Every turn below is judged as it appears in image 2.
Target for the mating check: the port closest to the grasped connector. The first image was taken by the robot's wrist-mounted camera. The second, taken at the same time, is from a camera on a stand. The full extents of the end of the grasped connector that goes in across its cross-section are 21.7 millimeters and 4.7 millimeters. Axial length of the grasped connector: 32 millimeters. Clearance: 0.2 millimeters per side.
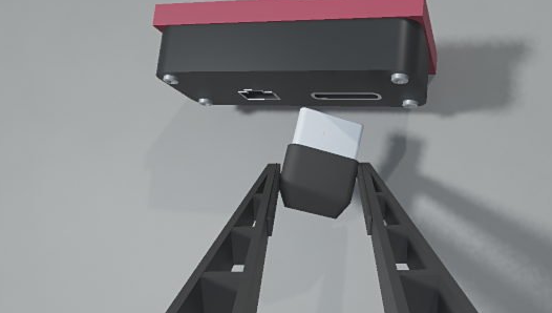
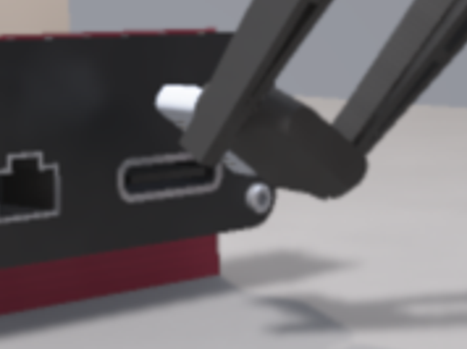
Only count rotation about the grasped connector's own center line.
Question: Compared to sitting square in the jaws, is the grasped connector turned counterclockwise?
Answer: No
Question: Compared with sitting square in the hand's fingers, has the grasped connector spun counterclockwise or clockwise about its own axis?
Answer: Clockwise
